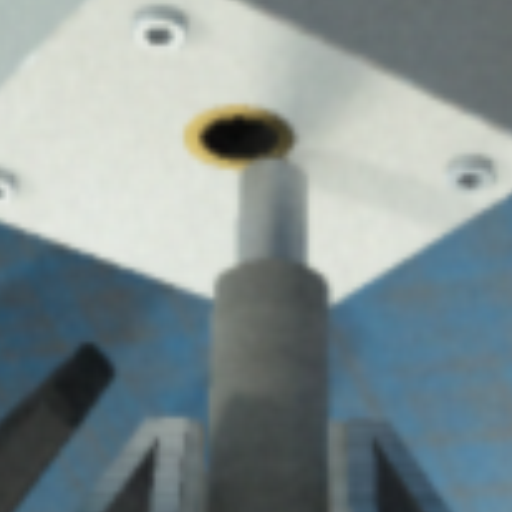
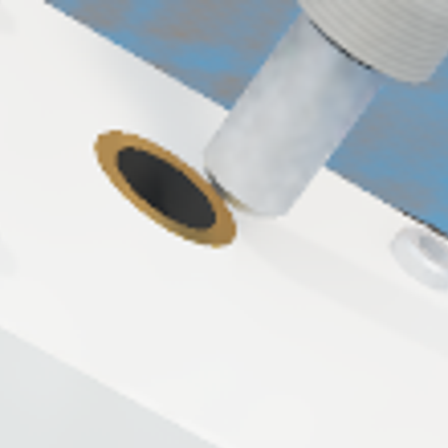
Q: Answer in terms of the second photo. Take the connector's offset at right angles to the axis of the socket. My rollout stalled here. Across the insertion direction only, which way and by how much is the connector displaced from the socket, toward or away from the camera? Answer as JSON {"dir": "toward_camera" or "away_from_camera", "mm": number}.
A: {"dir": "away_from_camera", "mm": 1}

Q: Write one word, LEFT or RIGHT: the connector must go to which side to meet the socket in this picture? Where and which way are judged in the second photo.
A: LEFT

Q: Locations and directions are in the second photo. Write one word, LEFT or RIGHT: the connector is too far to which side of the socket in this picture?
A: RIGHT

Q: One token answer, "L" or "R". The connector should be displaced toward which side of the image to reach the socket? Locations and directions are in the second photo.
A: L
